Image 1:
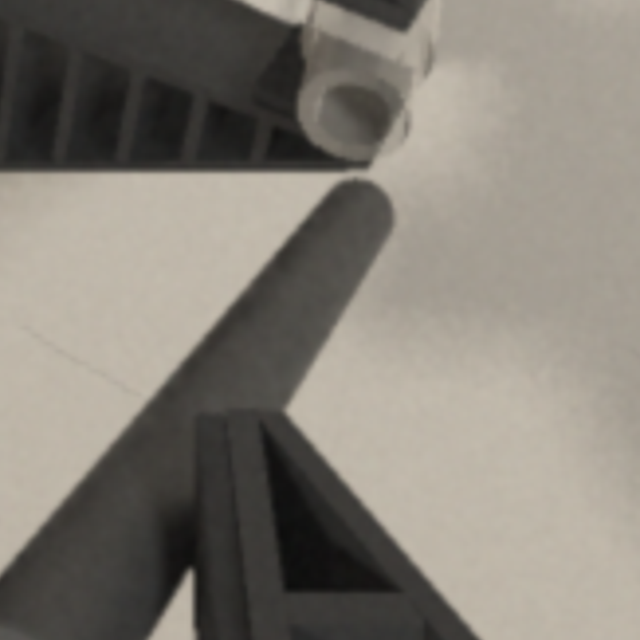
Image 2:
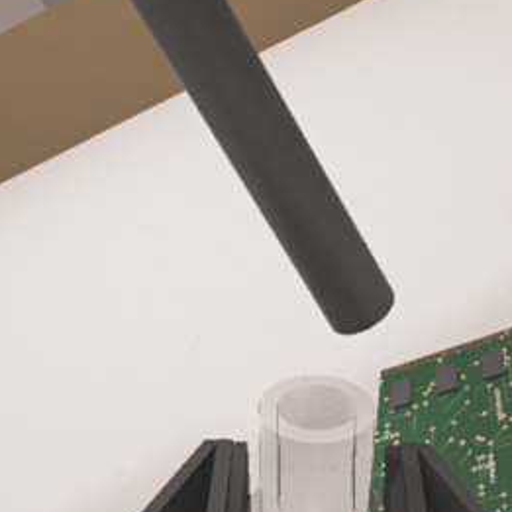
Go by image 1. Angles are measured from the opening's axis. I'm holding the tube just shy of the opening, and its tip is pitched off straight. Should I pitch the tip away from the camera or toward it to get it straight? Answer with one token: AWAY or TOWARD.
TOWARD

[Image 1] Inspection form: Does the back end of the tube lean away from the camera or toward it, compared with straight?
The back end leans 28° toward the camera.

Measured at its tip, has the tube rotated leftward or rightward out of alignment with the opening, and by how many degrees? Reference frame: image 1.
Rightward, 6°

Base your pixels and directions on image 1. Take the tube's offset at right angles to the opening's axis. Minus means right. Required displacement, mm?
2.4 mm

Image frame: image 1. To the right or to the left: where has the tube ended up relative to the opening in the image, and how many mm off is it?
To the right, 2.4 mm

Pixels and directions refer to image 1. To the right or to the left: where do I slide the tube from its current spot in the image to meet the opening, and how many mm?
To the left, 2.4 mm

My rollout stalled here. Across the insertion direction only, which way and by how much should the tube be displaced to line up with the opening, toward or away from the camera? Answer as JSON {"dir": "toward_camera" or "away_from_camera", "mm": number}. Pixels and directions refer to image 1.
{"dir": "toward_camera", "mm": 5.1}
